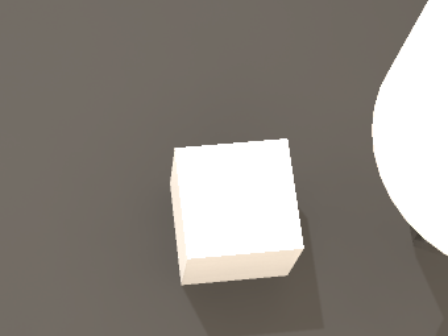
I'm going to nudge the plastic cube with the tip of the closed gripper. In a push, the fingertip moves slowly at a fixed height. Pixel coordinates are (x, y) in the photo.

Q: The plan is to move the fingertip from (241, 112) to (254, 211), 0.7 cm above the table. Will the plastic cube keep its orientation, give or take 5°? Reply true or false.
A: false
